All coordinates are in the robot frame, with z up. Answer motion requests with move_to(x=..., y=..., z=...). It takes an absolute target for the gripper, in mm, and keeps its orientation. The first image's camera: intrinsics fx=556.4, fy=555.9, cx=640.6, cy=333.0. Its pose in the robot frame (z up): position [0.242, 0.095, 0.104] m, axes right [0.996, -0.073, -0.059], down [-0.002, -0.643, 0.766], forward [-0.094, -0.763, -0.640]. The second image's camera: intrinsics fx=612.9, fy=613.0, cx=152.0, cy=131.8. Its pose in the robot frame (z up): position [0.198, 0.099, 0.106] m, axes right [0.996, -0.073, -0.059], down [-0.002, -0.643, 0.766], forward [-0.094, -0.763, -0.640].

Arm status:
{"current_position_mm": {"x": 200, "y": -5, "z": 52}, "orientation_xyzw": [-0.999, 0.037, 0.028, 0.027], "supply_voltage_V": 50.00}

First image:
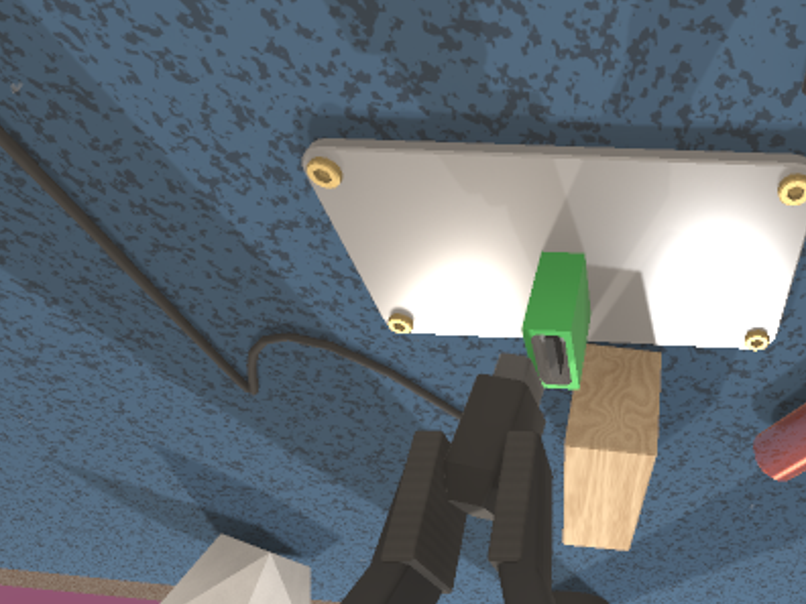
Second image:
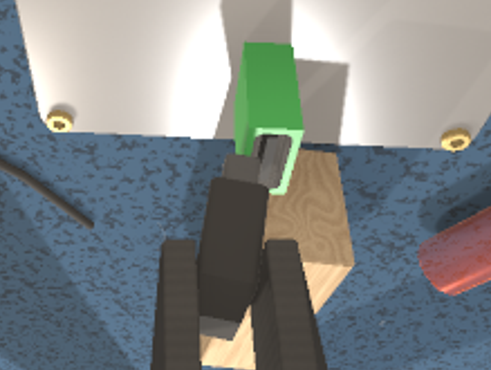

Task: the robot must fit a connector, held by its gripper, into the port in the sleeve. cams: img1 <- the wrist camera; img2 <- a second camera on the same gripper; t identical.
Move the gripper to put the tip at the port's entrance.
move_to(x=206, y=-5, z=49)
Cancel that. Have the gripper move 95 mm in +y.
move_to(x=200, y=90, z=52)
